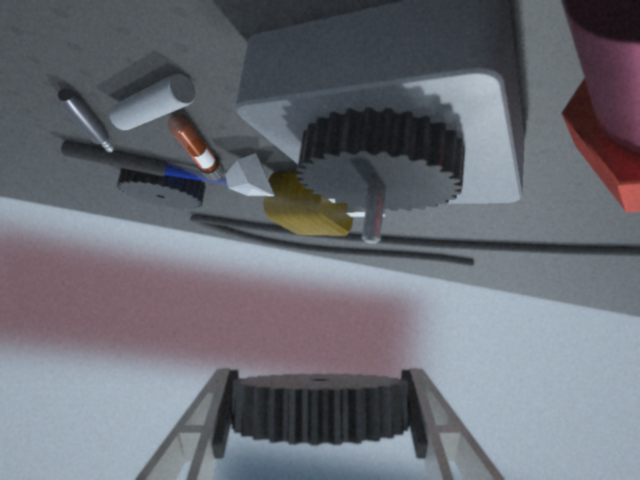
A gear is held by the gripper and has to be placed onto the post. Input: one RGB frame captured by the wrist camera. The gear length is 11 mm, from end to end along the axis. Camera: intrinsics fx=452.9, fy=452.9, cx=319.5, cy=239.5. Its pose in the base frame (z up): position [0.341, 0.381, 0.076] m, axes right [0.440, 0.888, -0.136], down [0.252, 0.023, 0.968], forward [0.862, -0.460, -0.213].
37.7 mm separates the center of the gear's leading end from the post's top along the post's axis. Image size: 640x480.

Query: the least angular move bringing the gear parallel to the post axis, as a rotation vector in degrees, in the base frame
[7, -4, 0]
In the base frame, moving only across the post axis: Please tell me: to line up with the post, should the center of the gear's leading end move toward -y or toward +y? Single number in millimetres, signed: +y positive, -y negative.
10
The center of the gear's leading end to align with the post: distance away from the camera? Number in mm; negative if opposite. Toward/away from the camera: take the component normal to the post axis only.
-5
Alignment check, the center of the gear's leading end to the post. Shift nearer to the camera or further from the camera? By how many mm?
nearer, 5 mm
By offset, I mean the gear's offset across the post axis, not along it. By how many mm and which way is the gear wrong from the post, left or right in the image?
9 mm left
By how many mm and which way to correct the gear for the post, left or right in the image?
9 mm right
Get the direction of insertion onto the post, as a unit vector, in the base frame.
[0.00, 0.00, -1.00]
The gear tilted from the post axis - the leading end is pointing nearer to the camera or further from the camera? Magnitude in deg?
nearer, 1°
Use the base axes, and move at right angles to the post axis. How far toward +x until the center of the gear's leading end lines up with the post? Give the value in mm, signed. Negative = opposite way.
-1
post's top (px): [370, 242]
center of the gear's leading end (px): [320, 379]
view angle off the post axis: 77°
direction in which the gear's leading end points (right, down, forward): [0.00, -0.98, 0.21]
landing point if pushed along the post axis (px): [338, 242]
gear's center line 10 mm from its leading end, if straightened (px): [315, 419]
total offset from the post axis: 10 mm
